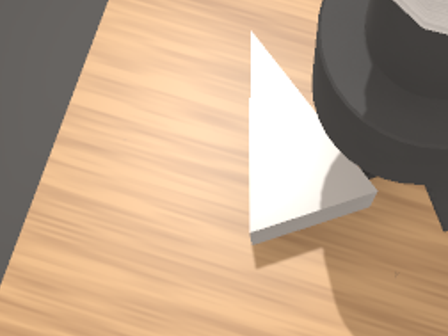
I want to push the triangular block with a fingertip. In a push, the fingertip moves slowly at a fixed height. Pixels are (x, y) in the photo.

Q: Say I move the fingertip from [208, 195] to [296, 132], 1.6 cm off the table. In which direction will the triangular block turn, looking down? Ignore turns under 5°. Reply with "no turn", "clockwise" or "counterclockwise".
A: clockwise
